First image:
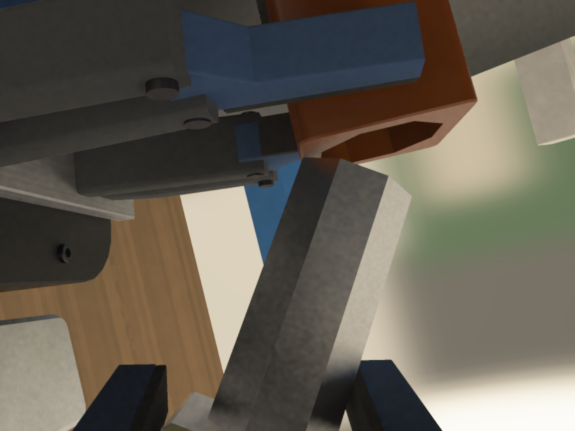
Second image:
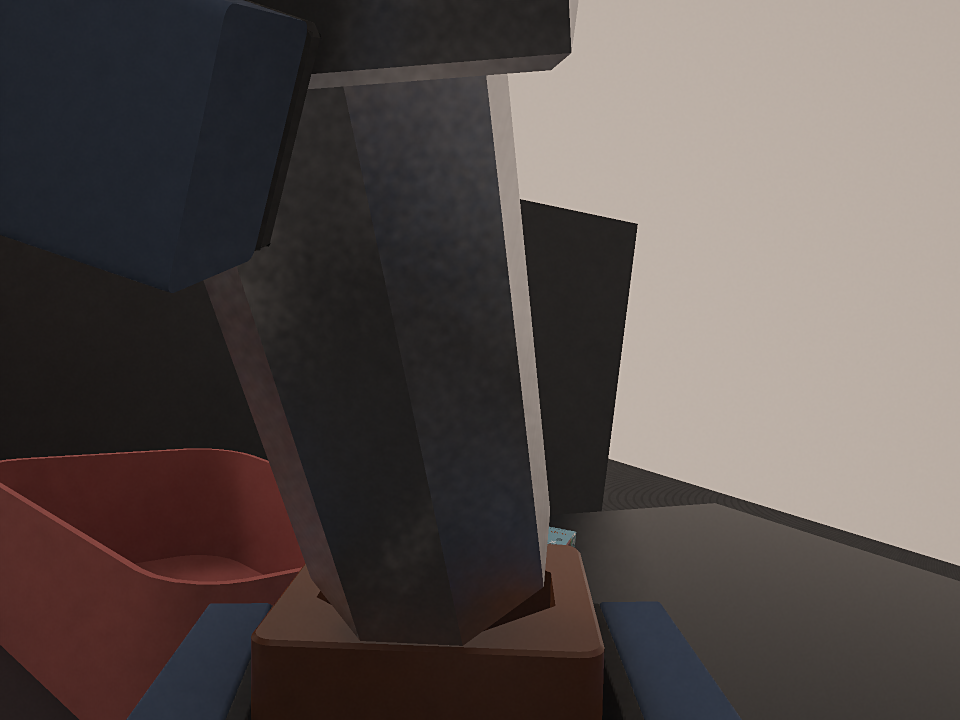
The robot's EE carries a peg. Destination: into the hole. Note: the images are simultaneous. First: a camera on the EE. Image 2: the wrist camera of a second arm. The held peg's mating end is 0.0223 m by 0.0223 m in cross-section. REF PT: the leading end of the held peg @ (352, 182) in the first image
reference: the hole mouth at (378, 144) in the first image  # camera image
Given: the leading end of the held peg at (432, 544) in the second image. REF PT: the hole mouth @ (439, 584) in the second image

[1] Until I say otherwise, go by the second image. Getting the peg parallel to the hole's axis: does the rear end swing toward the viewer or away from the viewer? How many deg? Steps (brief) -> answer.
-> If it were straight, the peg would be seen about 73° from end-on
It's seen about 42° from end-on
Its rear end leans 73 - 42 = 31° toward the viewer, so its tip points away from the viewer
=> away, 31°

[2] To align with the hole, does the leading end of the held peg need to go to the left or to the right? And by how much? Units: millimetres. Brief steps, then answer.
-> Tip at (432, 544), hole at (439, 584)
Gap along the axis ≈ 6.5 mm
Pushed straight in, it lands at (431, 609)
Its miss has a component of 7.1 px to the left
Scale that way ≈ 9.78 px/mm
Offset = 7.1 / 9.78 = 0.7 mm
=> right, 0.7 mm

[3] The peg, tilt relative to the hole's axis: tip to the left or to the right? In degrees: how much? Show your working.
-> Tip at (432, 544)
30 mm back along its center line: (374, 282)
If it were straight, that would be at (437, 234)
The difference has a component of 54.8 px to the left
At about 11.67 px/mm, that's 54.8 / 11.67 = 4.7 mm
Its rear end leans asin(4.7 / 30) = 9° that way, so its tip points to the right
=> right, 9°

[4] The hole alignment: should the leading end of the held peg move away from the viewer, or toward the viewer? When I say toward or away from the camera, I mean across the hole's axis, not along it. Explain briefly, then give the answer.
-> The second image: tip at (432, 544), hole at (439, 584)
The first image: tip at (352, 182), hole at (378, 144)
Let g be the gap along the axis, d the offset away from the second image's camera, and s the offset to the right in the second image
s ≈ -0.7 mm
In the second image it looks 3.8 mm out along the axis: 0.94 g + 0.34 d = 3.8
In the first image it looks -6.9 mm across the axis (right is positive): 1.0 d - 0.1 s = -6.9
Solving: g = 6.6 mm, d = -7.0 mm
=> away

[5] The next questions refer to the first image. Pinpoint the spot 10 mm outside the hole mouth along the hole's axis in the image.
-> (391, 191)

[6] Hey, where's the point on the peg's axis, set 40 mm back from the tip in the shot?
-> (286, 378)

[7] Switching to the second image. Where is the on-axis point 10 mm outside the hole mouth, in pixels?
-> (440, 491)

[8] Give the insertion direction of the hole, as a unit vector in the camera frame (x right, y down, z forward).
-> [-0.02, 1.00, 0.08]

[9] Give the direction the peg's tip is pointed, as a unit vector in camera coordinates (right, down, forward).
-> [0.12, 0.80, 0.59]

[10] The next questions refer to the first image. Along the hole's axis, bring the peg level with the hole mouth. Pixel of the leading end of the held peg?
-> (345, 152)
